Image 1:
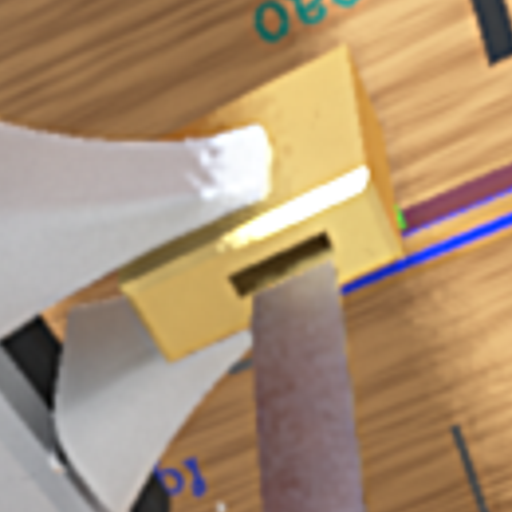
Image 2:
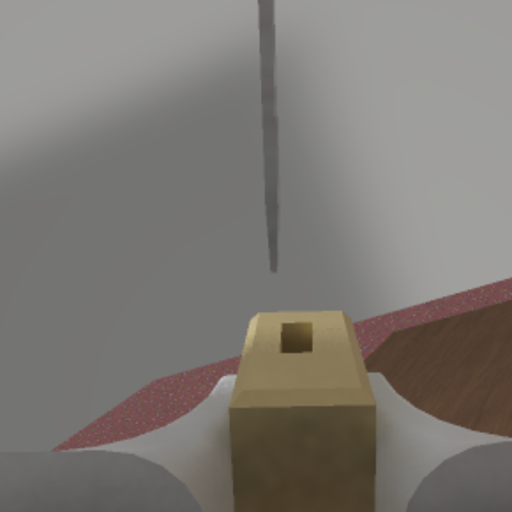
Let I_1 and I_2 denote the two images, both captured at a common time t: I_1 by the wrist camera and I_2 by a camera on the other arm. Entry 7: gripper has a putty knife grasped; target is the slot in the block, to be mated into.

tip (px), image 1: (292, 278)
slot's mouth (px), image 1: (281, 265)
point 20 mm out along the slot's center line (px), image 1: (288, 346)
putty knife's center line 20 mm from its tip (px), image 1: (300, 364)
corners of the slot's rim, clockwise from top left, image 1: (226, 276), (325, 229), (337, 254), (239, 299)
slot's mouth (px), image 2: (297, 336)
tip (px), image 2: (275, 264)
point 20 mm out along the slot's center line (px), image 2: (293, 177)
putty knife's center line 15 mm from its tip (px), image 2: (271, 142)
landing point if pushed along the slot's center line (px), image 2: (277, 332)
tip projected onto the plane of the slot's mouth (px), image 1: (289, 243)
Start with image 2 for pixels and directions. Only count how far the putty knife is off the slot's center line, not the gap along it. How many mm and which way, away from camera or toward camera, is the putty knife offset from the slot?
2.6 mm away from the camera.
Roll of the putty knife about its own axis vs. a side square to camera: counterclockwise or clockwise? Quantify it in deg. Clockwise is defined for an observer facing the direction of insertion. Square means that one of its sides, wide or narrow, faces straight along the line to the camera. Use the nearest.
2° clockwise
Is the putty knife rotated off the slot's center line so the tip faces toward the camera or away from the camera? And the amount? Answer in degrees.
0°
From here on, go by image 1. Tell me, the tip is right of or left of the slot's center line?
right
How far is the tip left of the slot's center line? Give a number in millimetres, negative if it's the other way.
-1.5
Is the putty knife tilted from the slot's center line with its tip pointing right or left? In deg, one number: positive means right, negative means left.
0
